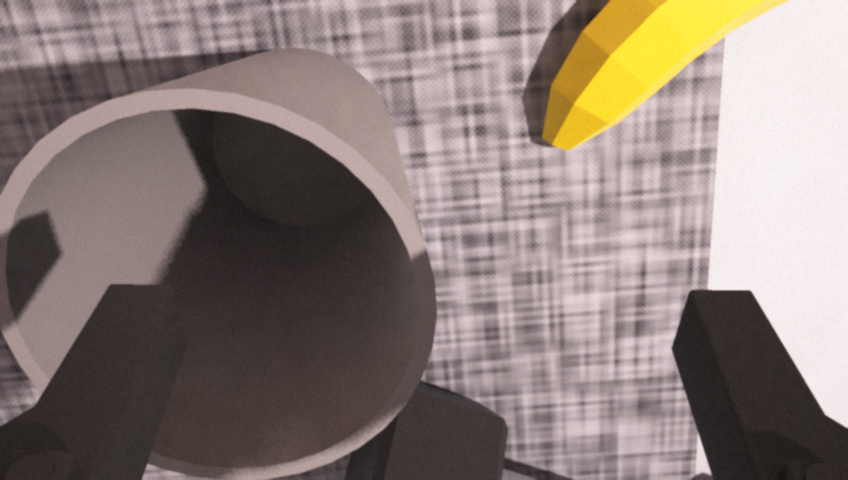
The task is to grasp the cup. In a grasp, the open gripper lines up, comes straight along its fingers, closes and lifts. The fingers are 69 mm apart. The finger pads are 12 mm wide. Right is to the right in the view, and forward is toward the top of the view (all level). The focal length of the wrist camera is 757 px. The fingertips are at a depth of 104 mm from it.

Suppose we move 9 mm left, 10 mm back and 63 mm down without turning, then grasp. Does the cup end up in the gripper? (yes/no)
yes
